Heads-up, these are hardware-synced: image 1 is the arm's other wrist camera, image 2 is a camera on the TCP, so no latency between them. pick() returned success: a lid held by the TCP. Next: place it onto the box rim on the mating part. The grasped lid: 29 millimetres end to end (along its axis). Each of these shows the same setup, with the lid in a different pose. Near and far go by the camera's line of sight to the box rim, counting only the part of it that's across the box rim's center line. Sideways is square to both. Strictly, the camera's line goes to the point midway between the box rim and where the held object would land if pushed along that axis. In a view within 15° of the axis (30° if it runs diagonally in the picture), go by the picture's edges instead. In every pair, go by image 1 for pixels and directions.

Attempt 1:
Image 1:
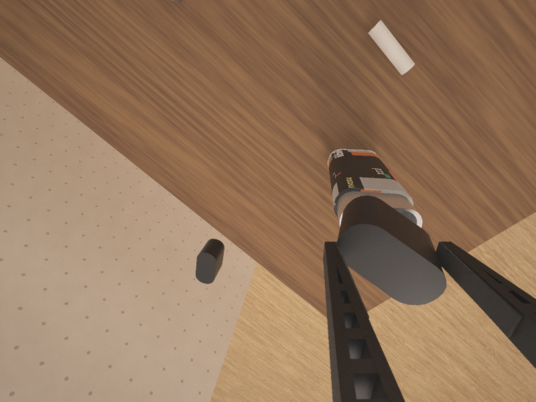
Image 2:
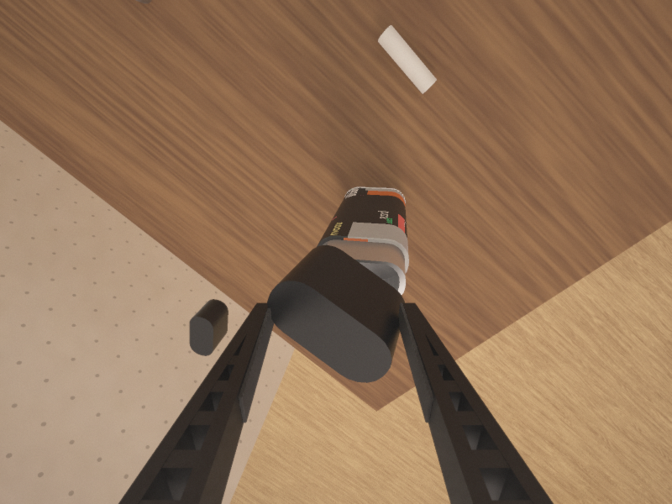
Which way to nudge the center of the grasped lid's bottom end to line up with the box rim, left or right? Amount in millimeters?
1.1 mm left
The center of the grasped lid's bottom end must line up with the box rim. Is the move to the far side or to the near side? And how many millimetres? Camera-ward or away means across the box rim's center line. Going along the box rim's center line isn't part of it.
2.0 mm to the far side
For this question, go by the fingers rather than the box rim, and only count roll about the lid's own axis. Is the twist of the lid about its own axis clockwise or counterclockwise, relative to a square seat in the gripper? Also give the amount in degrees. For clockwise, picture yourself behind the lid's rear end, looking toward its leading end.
30.7° clockwise

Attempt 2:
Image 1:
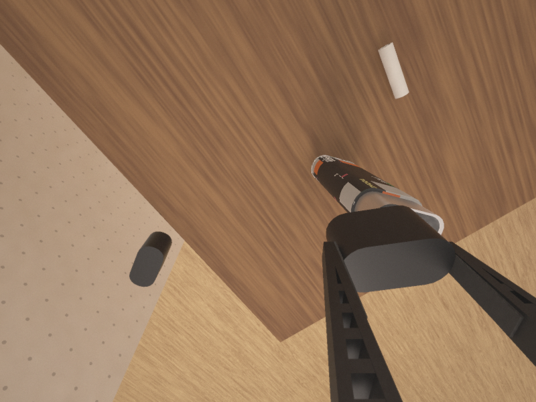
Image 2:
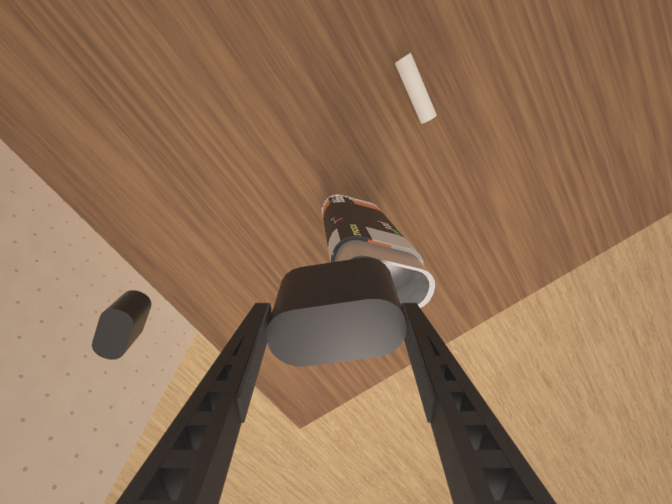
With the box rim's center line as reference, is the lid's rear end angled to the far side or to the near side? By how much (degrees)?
0.8° to the near side
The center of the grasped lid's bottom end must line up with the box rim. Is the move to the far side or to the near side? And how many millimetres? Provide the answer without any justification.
18.0 mm to the far side
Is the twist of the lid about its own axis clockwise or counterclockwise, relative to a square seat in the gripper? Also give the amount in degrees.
9.7° counterclockwise

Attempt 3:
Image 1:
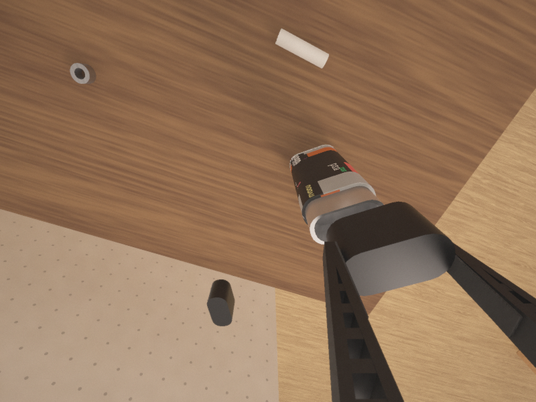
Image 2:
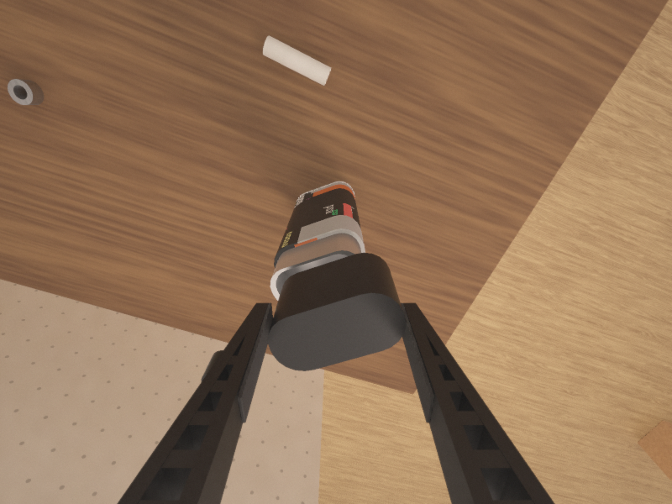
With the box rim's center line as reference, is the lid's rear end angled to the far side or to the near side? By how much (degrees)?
0.0°
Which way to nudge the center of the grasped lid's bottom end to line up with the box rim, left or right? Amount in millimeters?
8.2 mm left
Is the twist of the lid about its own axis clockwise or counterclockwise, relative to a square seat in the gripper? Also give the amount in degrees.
19.9° counterclockwise

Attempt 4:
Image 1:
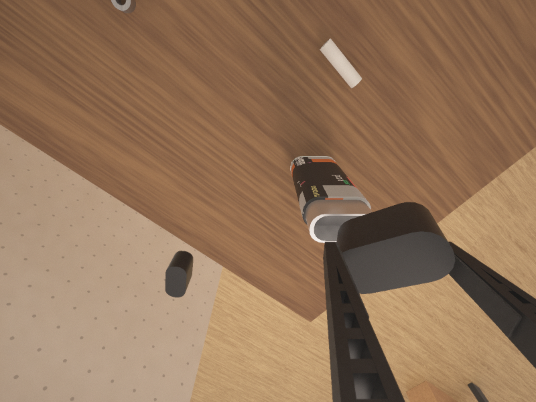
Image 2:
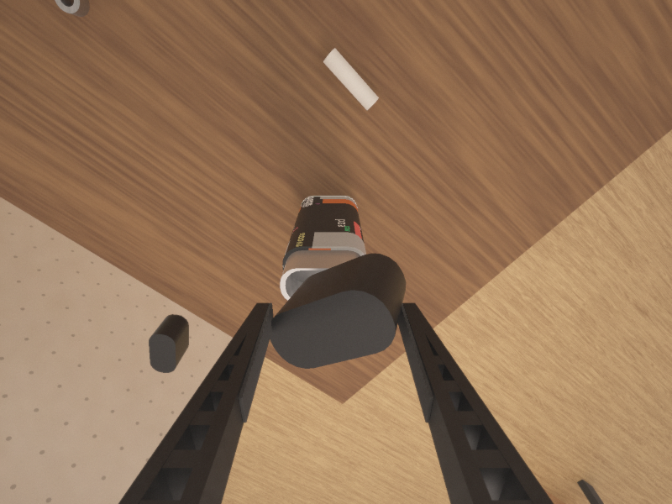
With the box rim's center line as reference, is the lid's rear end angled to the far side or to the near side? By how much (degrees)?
11.5° to the near side
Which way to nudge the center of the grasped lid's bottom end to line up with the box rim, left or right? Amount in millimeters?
16.6 mm left
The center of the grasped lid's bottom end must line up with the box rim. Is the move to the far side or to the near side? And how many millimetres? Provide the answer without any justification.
3.4 mm to the far side
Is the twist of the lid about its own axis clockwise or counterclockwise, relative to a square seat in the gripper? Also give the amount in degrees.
28.9° counterclockwise

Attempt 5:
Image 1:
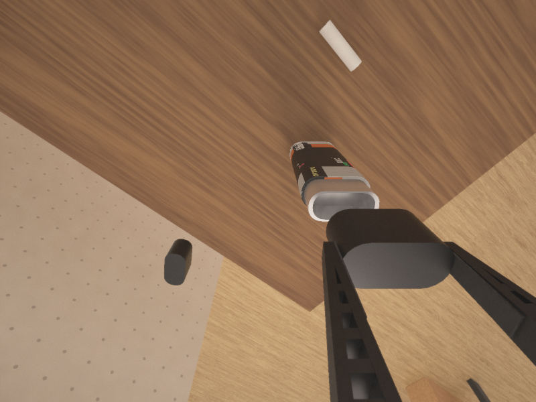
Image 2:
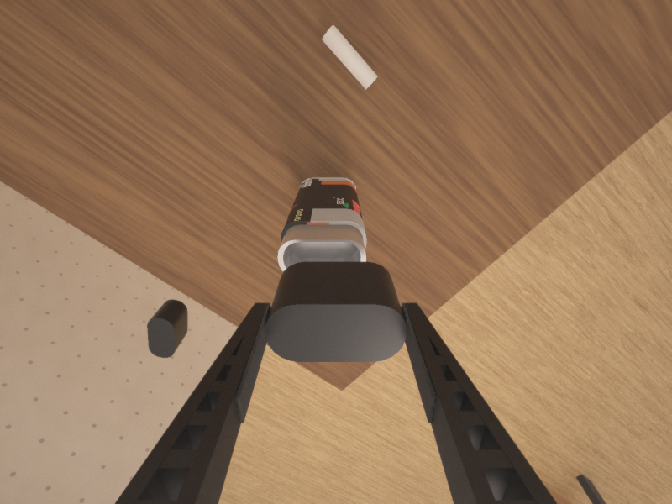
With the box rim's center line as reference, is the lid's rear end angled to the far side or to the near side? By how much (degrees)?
0.0°
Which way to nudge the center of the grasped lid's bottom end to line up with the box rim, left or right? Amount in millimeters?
5.8 mm left
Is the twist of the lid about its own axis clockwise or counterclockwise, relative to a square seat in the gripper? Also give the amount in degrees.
0.0°

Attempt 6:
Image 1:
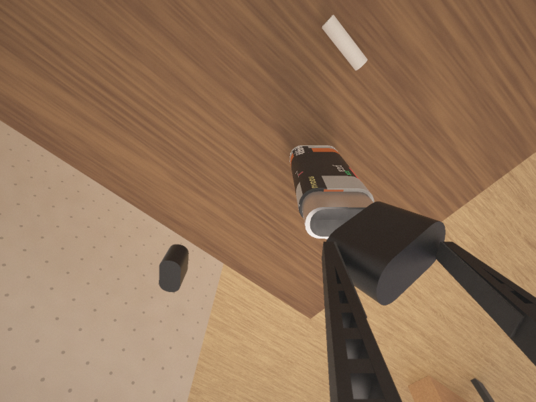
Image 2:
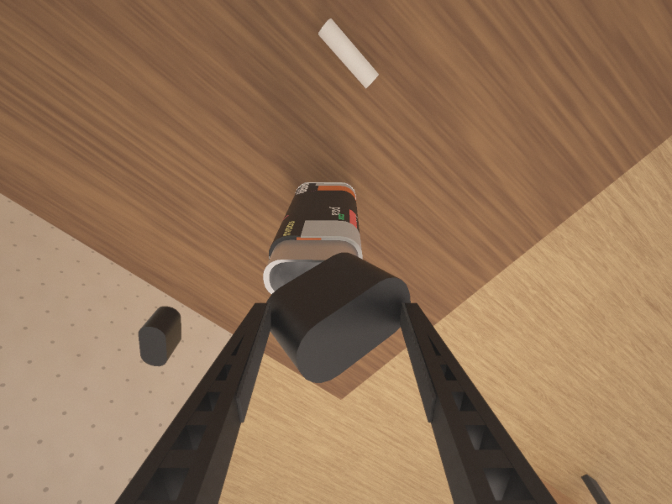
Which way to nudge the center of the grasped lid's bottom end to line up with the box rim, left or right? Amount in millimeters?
3.3 mm left
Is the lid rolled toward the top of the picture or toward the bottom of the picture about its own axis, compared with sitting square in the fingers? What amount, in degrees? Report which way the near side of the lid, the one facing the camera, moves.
19.8° down
